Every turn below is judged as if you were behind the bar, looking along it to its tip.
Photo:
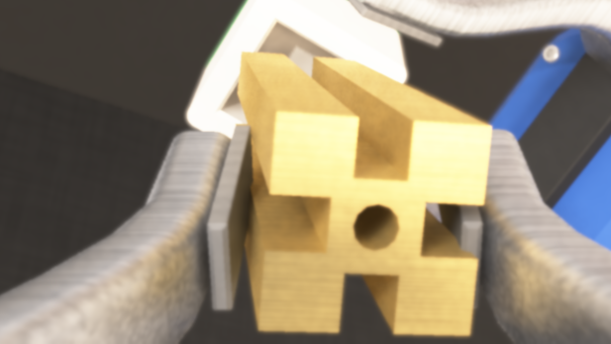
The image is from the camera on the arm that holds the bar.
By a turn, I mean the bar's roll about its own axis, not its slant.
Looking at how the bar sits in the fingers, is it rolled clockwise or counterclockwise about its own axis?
Clockwise
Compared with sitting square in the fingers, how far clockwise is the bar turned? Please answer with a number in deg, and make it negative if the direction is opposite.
5
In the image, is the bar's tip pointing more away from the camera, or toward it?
Away
